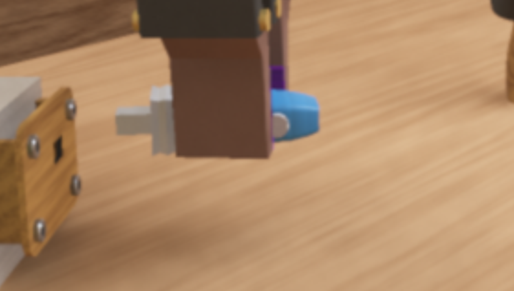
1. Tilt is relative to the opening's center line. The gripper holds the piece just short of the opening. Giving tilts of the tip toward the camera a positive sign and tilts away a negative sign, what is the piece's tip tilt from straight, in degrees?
+9.2°
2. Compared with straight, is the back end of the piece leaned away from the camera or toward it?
Away from the camera
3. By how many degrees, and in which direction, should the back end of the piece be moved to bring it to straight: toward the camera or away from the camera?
9.2°, toward the camera
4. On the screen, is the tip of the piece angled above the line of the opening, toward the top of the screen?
No
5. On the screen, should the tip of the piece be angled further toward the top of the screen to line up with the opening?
Yes
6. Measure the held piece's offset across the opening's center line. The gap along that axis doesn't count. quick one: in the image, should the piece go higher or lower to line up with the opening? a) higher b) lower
b
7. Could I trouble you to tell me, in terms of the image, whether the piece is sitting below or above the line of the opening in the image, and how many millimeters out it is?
Above, 6.8 mm
